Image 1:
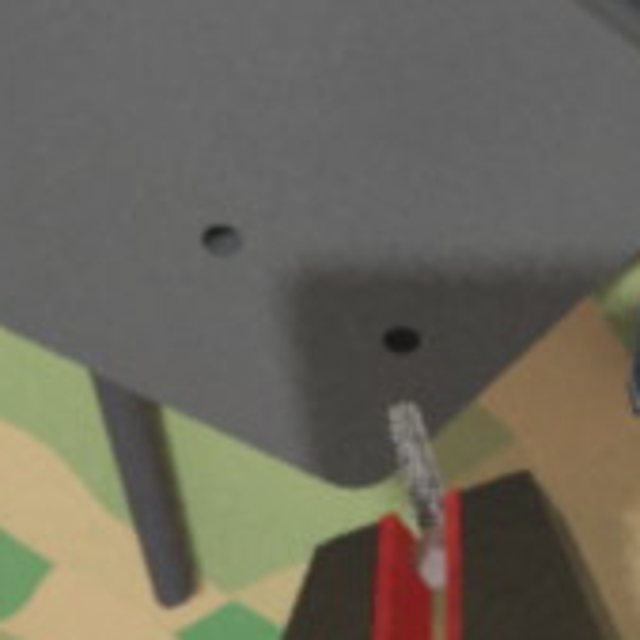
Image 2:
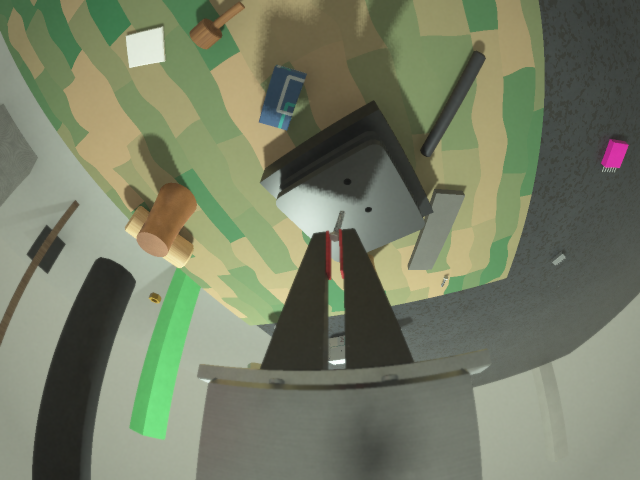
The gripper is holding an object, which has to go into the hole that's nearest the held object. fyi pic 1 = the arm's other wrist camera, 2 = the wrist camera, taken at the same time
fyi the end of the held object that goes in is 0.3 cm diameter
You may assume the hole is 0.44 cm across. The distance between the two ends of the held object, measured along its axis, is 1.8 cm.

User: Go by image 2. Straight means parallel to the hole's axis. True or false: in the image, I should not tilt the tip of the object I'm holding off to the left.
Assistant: False
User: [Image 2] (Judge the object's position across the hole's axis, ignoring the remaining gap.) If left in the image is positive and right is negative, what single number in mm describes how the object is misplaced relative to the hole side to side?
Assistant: +3.6 mm
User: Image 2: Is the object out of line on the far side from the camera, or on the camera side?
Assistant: On the far side from the camera, 6.0 mm.
